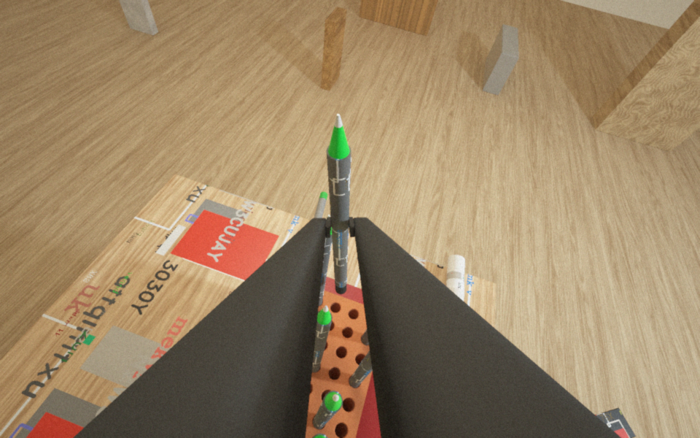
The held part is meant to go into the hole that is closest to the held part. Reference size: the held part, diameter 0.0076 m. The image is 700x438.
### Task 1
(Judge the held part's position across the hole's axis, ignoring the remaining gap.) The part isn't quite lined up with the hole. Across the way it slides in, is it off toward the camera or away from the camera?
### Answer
toward

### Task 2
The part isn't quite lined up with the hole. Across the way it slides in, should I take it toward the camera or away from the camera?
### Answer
away

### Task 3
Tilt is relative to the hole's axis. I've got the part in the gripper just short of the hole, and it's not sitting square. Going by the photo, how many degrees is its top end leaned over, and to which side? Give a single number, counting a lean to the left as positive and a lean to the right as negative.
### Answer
5°

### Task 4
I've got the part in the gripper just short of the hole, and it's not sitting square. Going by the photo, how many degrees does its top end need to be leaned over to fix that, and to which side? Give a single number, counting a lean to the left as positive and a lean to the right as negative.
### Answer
-5°

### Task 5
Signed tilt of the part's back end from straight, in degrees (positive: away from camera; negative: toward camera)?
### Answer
-7°

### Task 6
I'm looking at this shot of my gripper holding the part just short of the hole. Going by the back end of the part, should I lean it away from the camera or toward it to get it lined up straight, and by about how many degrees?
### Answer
Away from the camera, 7°

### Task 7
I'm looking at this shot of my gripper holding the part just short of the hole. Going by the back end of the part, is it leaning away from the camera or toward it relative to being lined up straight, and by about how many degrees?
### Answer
Toward the camera, 7°
